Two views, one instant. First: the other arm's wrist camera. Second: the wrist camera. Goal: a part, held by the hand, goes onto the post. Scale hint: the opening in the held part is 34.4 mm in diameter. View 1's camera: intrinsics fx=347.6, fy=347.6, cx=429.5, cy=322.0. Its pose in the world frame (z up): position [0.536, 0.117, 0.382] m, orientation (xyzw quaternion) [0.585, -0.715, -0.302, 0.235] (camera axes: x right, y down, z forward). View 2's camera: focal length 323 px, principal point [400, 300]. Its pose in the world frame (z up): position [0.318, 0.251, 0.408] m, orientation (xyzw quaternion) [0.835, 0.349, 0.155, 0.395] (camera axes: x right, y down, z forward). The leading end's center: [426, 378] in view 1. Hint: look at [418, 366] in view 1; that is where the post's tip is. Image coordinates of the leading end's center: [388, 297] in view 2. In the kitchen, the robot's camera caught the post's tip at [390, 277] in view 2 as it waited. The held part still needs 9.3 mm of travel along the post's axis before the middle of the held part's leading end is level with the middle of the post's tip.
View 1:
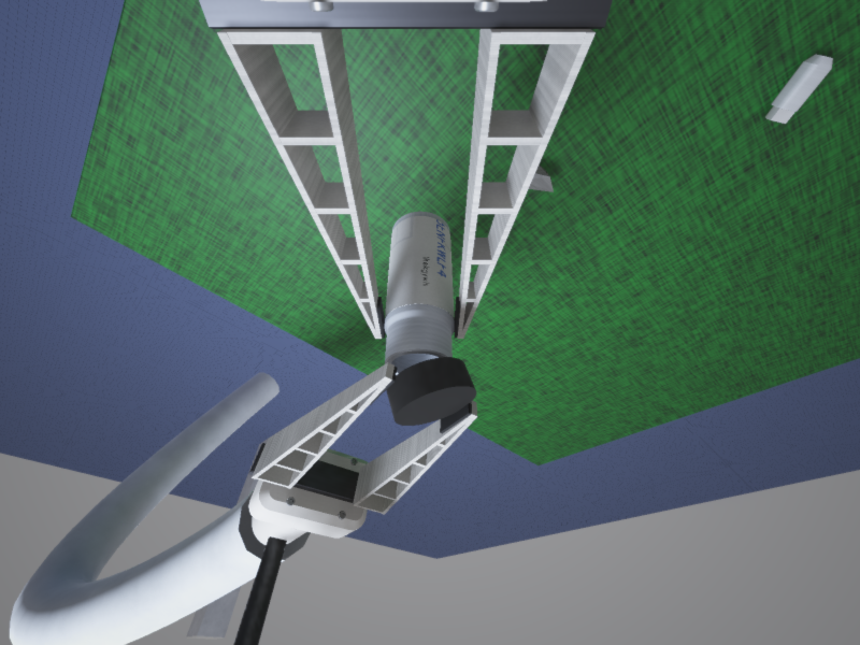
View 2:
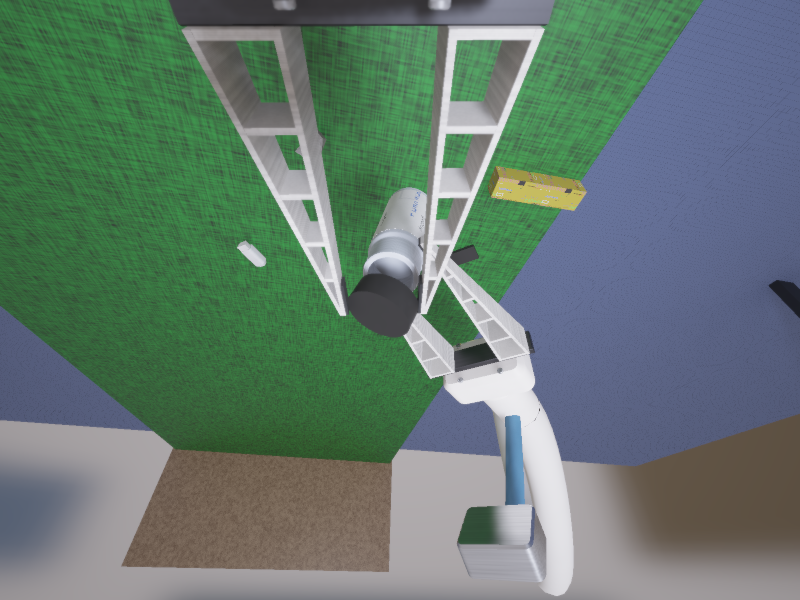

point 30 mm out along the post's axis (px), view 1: [417, 429]
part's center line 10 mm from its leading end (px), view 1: [433, 399]
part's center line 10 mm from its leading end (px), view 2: [380, 310]
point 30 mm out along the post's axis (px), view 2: [380, 311]
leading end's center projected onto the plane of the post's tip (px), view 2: [391, 287]
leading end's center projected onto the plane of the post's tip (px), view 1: [426, 360]

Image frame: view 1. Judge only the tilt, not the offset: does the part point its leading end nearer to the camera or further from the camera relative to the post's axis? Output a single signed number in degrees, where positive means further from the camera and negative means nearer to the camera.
+1

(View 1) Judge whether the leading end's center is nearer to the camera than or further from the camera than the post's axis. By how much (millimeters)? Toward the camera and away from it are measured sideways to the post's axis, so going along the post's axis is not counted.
6.6 mm nearer

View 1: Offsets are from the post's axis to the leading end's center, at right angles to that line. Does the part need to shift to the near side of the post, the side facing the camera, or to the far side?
far
